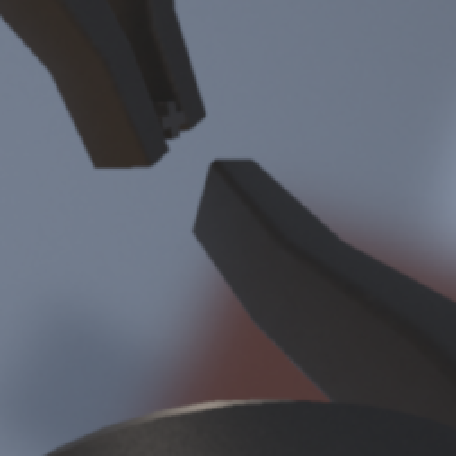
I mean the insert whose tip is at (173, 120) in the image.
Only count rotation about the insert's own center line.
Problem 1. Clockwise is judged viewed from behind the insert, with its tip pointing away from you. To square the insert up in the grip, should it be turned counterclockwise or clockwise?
clockwise
